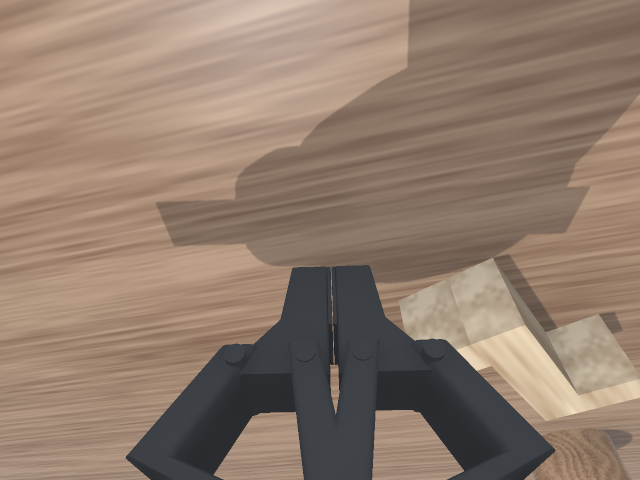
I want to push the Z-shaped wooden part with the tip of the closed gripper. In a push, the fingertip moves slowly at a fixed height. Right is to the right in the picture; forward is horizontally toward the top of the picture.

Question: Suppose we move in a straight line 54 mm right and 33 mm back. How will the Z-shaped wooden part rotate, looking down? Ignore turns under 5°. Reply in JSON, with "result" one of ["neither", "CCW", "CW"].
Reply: {"result": "neither"}

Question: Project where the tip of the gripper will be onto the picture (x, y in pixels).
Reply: (483, 350)

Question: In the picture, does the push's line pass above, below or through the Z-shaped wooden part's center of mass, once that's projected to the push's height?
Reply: Through it
